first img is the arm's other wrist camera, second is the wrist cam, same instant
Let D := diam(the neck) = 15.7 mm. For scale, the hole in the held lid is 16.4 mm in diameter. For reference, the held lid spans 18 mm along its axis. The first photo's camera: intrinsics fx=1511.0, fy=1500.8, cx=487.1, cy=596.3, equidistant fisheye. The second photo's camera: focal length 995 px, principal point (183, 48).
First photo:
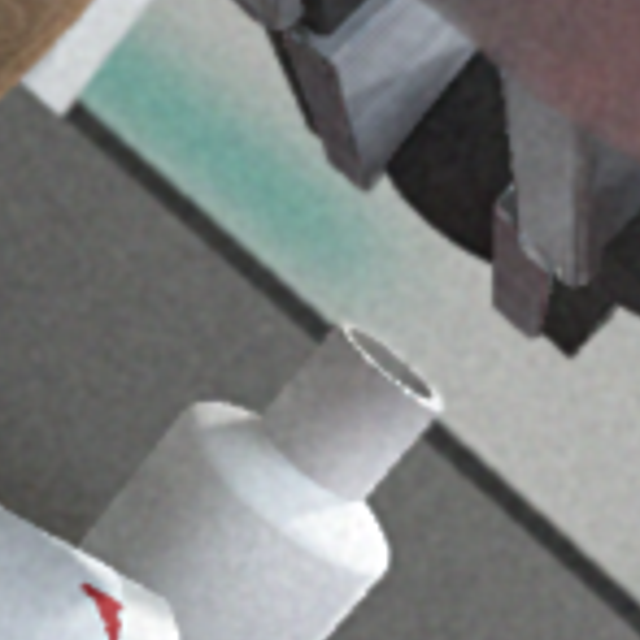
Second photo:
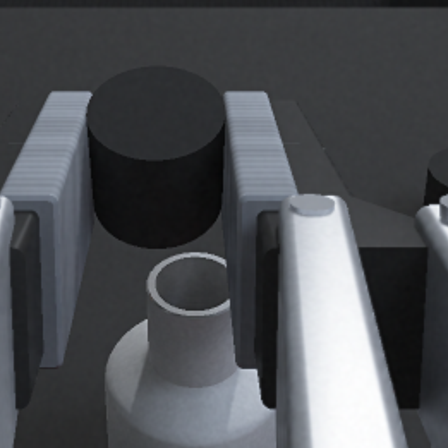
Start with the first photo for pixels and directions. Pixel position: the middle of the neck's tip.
(391, 363)
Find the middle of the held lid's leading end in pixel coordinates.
(452, 214)
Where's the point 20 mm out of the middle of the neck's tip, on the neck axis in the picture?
(504, 234)
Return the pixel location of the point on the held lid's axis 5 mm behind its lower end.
(479, 181)
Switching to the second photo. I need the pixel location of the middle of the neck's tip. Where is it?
(195, 282)
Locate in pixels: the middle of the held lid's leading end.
(158, 200)
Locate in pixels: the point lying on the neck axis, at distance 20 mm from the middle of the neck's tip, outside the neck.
(195, 180)
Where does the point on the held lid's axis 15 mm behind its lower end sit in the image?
(156, 126)
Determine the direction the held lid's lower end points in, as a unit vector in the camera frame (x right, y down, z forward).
[0.00, 0.78, 0.63]
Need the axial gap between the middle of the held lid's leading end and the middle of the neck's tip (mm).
18 mm
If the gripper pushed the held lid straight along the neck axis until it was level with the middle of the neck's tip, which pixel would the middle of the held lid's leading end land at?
(160, 292)
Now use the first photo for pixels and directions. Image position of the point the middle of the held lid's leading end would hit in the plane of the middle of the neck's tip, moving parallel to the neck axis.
(351, 333)
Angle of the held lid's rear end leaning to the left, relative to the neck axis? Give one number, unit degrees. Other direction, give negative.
+2
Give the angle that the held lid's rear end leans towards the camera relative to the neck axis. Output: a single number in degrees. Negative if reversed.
+11
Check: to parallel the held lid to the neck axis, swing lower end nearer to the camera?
yes
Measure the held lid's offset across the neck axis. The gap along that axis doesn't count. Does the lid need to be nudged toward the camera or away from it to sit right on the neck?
Away from it
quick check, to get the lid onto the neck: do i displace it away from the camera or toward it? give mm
away from the camera, 1 mm
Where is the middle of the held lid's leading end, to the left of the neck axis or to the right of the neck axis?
left
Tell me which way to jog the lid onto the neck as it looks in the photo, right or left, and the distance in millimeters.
Right, 6 millimeters
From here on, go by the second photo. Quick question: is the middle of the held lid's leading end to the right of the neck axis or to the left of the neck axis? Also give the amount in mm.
left, 6 mm
